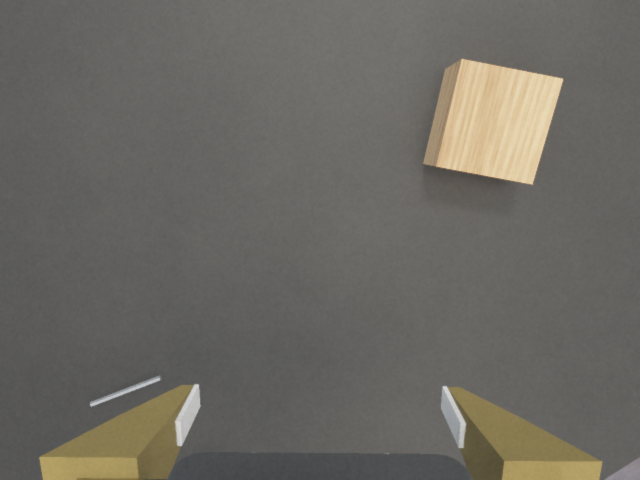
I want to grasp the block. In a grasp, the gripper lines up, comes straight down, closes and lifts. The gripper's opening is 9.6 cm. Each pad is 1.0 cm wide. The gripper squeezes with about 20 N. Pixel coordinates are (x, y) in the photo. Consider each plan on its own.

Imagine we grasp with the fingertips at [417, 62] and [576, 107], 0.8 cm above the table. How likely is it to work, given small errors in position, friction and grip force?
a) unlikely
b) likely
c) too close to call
b

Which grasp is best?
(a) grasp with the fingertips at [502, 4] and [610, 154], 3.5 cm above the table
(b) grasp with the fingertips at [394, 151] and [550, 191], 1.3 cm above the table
(b)

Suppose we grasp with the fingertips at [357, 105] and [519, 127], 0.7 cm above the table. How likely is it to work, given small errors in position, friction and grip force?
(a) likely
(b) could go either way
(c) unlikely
c
